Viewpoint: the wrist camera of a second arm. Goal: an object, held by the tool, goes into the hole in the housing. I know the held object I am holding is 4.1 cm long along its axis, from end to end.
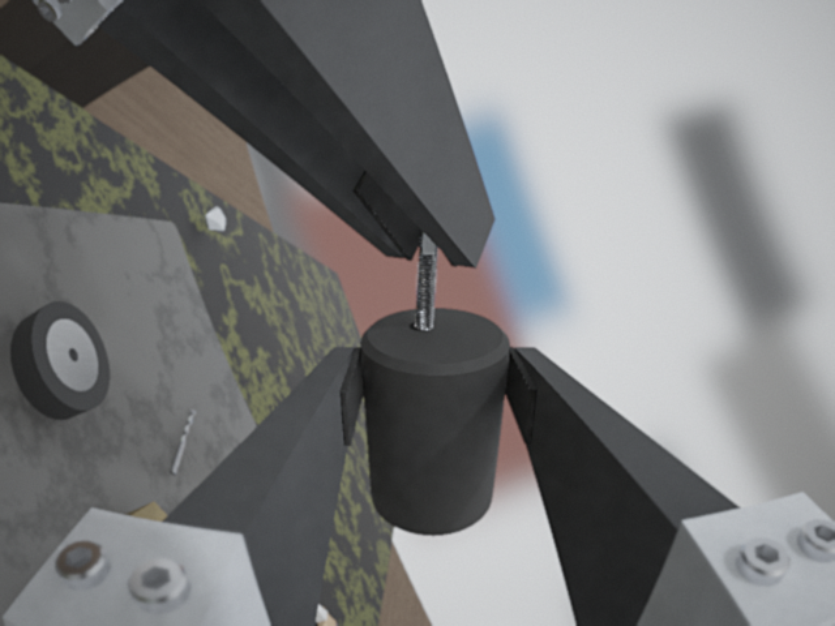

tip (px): (423, 326)
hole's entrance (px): (419, 326)
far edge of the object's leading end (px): (423, 322)
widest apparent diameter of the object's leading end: 18 px
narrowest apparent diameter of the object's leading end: 8 px
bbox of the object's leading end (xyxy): [414, 322, 432, 330]
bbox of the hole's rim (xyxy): [408, 321, 430, 330]
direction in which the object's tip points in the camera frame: [-0.05, 0.91, 0.41]
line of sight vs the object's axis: 64°
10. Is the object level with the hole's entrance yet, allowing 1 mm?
yes
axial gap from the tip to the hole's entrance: 0.3 mm
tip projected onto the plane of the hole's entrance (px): (423, 327)
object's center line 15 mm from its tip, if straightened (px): (424, 272)
